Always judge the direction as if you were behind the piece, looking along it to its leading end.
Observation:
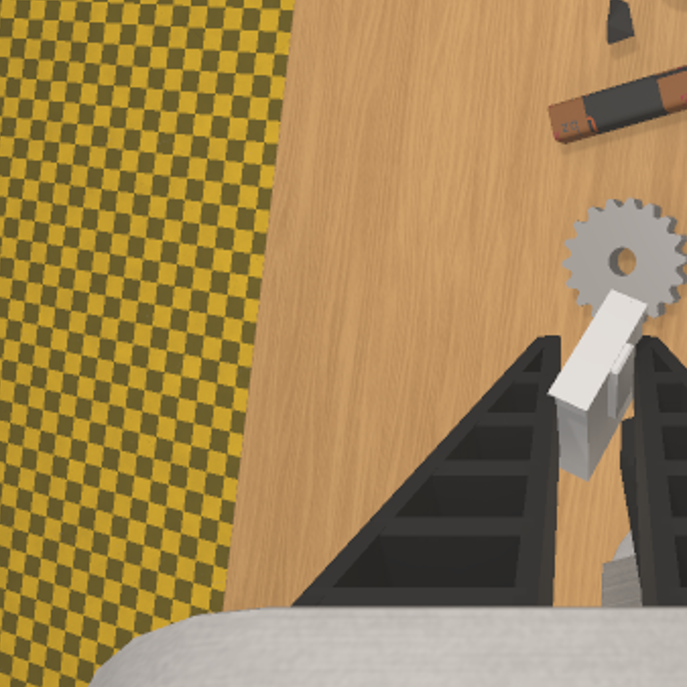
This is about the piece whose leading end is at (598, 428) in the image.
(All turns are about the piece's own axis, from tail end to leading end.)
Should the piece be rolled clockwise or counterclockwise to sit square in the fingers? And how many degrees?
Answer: Counterclockwise, 27.1 degrees

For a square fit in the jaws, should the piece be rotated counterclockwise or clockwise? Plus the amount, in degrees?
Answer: Counterclockwise, 27.1 degrees
